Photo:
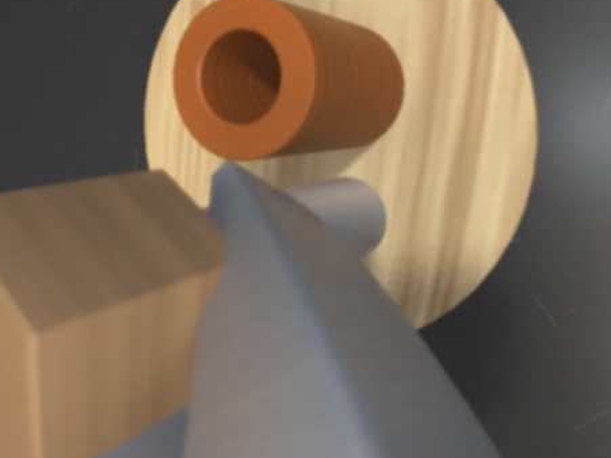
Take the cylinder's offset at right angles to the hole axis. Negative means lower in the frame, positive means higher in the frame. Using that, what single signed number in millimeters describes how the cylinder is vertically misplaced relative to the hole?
-29 mm
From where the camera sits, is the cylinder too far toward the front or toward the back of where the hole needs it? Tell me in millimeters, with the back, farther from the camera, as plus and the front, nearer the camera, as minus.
-22 mm
